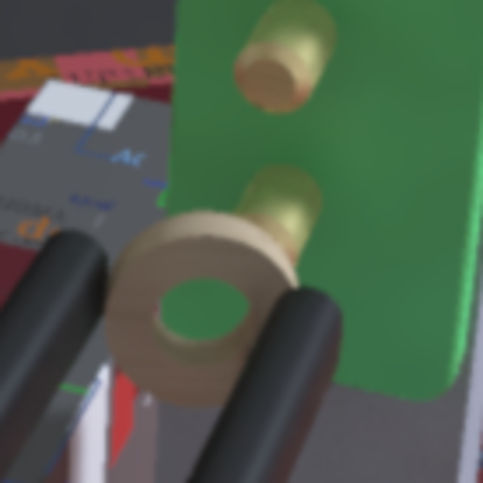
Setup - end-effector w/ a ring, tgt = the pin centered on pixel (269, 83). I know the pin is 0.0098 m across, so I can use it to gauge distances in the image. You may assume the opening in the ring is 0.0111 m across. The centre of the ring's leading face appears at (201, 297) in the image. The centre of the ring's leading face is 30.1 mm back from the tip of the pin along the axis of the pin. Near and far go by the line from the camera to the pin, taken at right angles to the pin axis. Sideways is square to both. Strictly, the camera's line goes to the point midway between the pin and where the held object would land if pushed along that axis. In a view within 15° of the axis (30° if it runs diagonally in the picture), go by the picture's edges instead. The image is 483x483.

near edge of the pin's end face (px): (280, 62)
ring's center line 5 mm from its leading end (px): (202, 319)
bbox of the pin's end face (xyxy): [242, 58, 296, 108]
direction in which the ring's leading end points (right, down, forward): [-0.08, -0.34, 0.94]
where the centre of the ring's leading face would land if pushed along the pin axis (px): (274, 162)
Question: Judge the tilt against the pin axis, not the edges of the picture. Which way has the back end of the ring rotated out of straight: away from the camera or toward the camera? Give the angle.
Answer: Toward the camera, 13°
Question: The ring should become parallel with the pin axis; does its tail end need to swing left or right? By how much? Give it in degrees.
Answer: left, 15 degrees
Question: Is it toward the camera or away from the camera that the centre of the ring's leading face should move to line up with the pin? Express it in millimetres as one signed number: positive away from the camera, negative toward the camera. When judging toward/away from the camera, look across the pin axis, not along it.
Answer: -9.8
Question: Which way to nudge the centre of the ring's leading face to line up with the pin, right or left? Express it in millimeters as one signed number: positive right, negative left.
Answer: -5.2
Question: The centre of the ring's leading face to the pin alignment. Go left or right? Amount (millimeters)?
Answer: left, 5.2 mm
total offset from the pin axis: 11.1 mm
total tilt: 20 degrees
